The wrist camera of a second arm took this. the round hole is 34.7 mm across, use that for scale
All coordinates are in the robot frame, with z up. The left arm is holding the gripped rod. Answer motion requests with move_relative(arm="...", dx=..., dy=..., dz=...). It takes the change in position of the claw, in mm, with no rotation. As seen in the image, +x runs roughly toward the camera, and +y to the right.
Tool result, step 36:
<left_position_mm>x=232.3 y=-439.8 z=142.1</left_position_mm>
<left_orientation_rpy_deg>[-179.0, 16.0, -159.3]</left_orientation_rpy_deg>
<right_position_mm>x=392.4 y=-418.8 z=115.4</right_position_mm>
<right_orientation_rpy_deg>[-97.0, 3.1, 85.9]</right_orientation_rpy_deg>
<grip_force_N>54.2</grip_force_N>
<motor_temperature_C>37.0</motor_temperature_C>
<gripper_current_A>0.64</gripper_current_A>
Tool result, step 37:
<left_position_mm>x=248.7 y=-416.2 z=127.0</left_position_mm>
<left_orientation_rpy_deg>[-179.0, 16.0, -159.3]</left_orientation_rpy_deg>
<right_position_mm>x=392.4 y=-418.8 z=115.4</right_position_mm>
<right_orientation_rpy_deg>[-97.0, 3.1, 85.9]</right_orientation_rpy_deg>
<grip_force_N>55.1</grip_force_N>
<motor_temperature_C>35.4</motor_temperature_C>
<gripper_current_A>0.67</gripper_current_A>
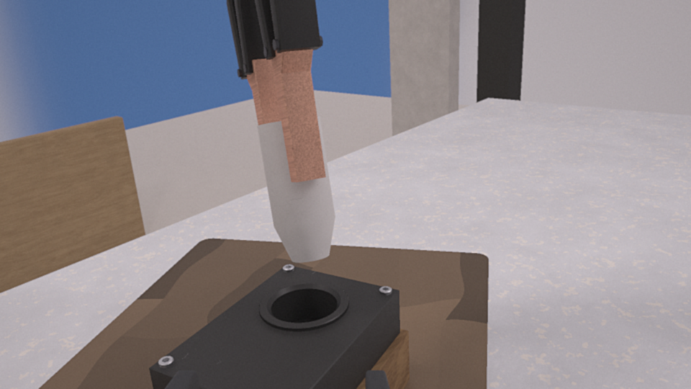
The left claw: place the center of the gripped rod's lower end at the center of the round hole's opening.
move_relative(arm="left", dx=-0.8, dy=-5.4, dz=-25.7)
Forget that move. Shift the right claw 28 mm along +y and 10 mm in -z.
move_relative(arm="right", dx=0.0, dy=28.0, dz=-10.0)
